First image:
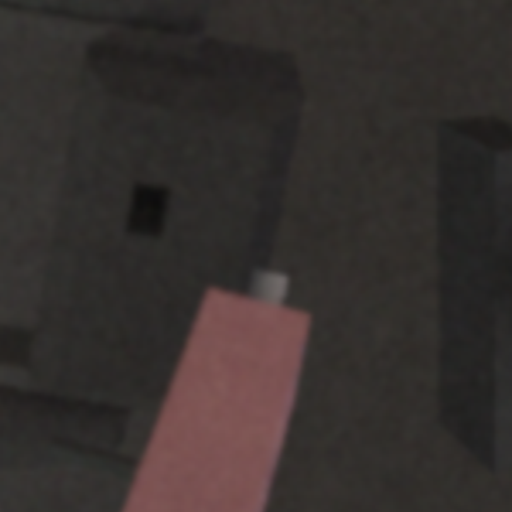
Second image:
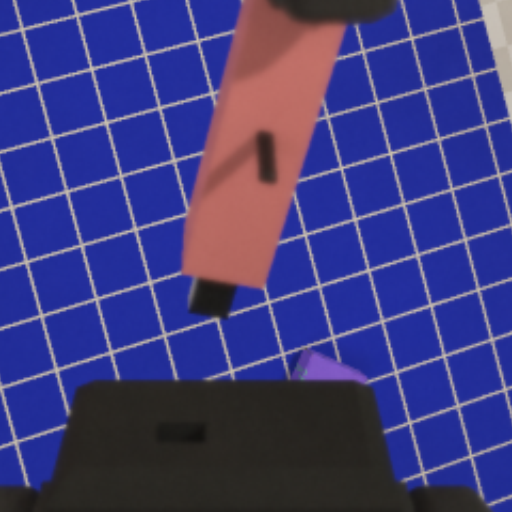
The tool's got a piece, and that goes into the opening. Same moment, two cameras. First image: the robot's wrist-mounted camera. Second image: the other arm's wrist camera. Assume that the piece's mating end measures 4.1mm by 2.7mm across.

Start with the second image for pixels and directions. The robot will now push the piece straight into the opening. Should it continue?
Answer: No. Tilt the piece's back end 13° to the left and 13° further from the camera, pivoting on its leading end. Shift the piece 2.8 mm to the left and 10.4 mm nearer to the camera. Then push it straight in.
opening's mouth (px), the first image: (148, 210)
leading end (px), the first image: (268, 292)
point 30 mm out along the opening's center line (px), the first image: (143, 375)
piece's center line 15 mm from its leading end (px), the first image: (230, 410)
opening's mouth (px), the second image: (181, 432)
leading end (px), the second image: (207, 308)
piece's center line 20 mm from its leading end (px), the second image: (254, 145)
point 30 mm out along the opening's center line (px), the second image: (176, 130)
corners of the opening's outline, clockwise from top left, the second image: (157, 422), (206, 422), (205, 442), (155, 442)
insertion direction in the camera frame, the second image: [0.00, 0.97, 0.26]
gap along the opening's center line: 7.4 mm
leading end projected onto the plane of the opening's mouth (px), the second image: (208, 372)
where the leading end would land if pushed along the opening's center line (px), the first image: (263, 256)
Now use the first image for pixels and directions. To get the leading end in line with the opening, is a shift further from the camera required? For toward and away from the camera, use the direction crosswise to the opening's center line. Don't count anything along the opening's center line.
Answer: no
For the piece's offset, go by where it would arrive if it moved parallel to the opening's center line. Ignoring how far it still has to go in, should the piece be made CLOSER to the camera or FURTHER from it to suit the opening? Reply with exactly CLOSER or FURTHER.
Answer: CLOSER
